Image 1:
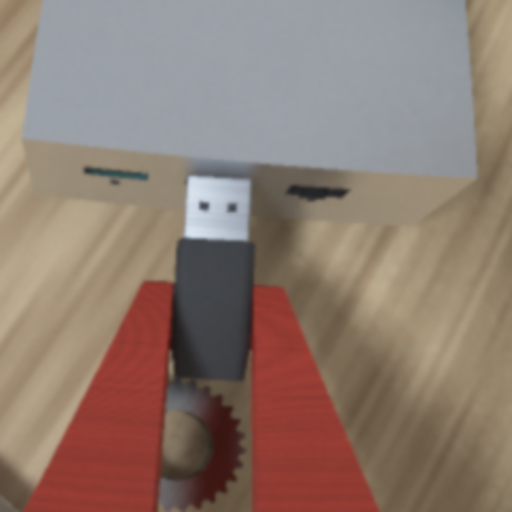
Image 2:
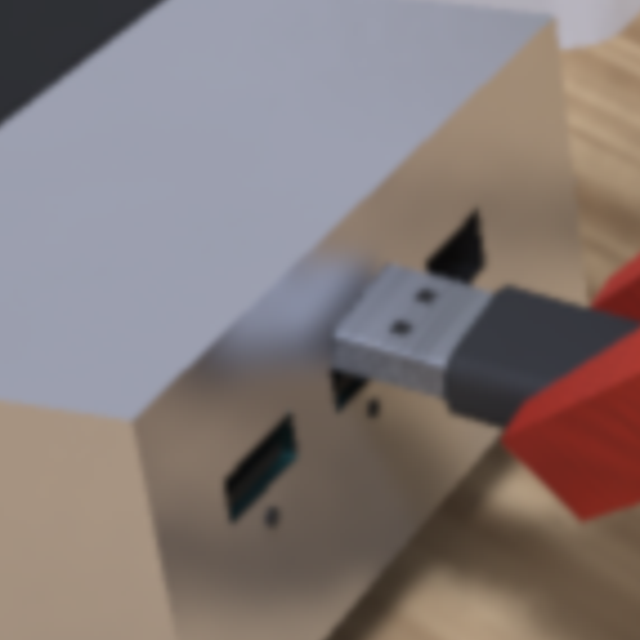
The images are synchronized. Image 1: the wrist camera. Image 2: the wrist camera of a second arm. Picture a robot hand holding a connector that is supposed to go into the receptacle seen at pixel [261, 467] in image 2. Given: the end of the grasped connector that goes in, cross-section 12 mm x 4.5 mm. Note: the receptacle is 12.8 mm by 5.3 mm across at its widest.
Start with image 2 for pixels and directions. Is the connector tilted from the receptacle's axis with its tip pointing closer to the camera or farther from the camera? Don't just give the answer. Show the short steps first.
If it were straight, the connector would be seen about 63° from end-on
It's seen about 69° from end-on
Its rear end leans 69 - 63 = 6° farther from the camera, so its tip points closer to the camera
Answer: closer
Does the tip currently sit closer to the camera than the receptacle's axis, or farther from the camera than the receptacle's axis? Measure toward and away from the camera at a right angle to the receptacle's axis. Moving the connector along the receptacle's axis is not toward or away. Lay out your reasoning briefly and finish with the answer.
Image 2: tip at (359, 314), receptacle at (261, 467)
Image 1: tip at (219, 178), receptacle at (115, 173)
Let g be the gap along the axis, d the offset away from image 2's camera, and s the offset downward in image 2
s ≈ -15.7 mm
In image 2 it looks 6.5 mm out along the axis: 0.88 g + 0.48 d + 0.01 s = 6.5
In image 1 it looks 19.7 mm across the axis (right is positive): 0.82 d - 0.57 s = 19.7
Solving: g = 0.4 mm, d = 13.1 mm
Answer: farther
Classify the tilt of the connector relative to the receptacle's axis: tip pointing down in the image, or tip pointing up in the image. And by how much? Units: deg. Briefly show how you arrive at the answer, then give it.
Tip at (359, 314)
20 mm back along its center line: (553, 369)
If it were straight, that would be at (550, 342)
The difference has a component of 26.7 px down in the image
At about 10.48 px/mm, that's 26.7 / 10.48 = 2.5 mm
Its rear end leans asin(2.5 / 20) = 7° that way, so its tip points up in the image
Answer: up, 7 degrees
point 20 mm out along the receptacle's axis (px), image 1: (106, 274)
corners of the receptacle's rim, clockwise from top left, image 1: (83, 166), (149, 173), (147, 180), (83, 173)
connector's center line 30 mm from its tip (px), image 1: (211, 335)
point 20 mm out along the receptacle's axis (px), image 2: (459, 499)
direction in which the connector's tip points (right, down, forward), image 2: [-0.95, -0.27, 0.14]
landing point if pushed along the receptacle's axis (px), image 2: (354, 313)
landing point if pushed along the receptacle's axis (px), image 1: (219, 175)
